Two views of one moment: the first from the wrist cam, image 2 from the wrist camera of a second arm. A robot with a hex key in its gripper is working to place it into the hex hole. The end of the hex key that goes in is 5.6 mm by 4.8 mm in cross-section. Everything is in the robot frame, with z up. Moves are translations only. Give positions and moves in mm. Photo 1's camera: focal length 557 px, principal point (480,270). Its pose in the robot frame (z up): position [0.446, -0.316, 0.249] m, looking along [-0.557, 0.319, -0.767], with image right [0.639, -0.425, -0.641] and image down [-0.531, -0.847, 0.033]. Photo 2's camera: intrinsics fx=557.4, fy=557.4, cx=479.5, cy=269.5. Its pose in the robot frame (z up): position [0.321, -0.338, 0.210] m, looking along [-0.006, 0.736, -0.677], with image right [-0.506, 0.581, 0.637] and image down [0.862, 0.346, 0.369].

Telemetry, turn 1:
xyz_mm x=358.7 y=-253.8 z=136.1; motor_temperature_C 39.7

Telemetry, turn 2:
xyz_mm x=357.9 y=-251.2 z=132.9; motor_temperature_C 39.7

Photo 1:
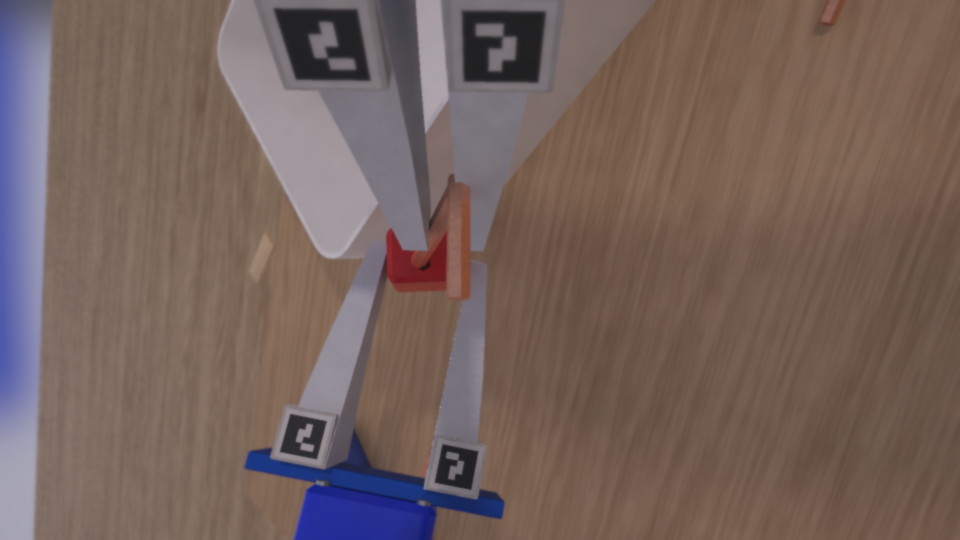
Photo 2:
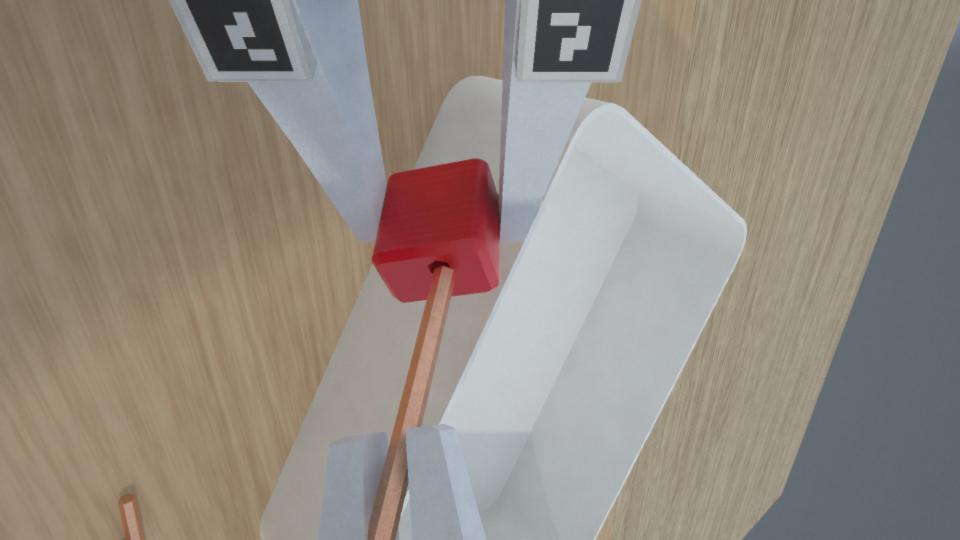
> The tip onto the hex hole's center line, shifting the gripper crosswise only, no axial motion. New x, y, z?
x=358.6 y=-252.2 z=131.8
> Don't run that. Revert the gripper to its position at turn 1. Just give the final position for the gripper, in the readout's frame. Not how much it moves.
x=358.7 y=-253.8 z=136.1
